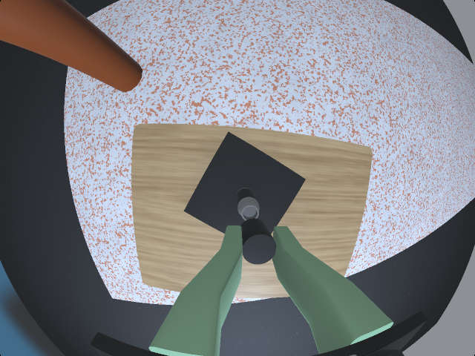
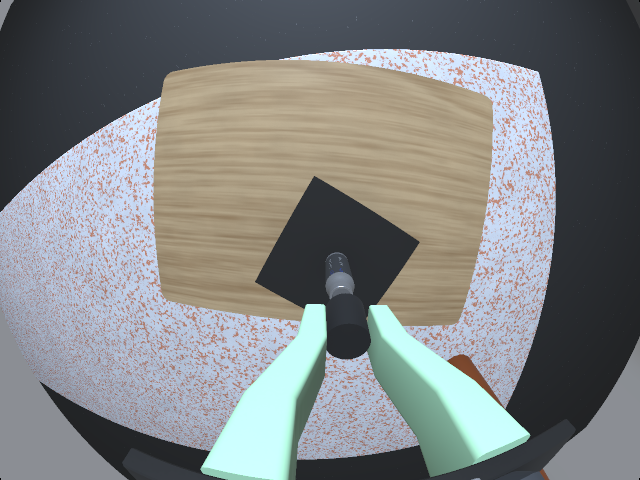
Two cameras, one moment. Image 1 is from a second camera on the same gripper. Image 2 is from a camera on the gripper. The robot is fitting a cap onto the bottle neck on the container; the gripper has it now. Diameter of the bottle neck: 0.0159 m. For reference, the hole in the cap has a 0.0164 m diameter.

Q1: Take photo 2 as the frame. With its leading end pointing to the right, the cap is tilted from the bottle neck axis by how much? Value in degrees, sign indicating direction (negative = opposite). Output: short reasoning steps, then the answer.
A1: Leading end at (344, 309)
20 mm back along its center line: (346, 330)
If it were straight, that would be at (347, 329)
The difference has a component of 1.2 px to the left
At about 2.05 px/mm, that's 1.2 / 2.05 = 0.6 mm
Its tail end leans asin(0.6 / 20) = 2° that way, so its leading end points to the right
Answer: 2

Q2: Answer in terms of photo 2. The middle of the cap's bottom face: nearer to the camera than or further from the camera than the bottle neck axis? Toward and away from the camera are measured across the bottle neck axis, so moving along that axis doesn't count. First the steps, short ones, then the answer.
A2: Photo 2: leading end at (344, 309), bottle neck at (341, 297)
Photo 1: leading end at (253, 231), bottle neck at (250, 213)
Let g be the gap along the axis, d the offset away from photo 2's camera, and s the offset to the right in photo 2
s ≈ 0.9 mm
In photo 2 it looks 7.4 mm out along the axis: 0.46 g + 0.89 d - 0.01 s = 7.4
In photo 1 it looks 13.6 mm out along the axis: 0.33 g - 0.94 d - 0.11 s = 13.6
Solving: g = 26.4 mm, d = -5.3 mm
Answer: nearer
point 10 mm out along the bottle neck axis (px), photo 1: (251, 217)
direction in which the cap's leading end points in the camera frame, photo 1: [-0.05, -0.11, 0.99]
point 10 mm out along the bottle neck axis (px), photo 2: (342, 304)
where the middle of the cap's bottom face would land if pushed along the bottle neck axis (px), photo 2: (341, 289)
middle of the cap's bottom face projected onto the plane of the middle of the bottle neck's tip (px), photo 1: (250, 219)

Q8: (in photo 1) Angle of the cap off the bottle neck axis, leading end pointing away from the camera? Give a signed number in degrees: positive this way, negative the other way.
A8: 1
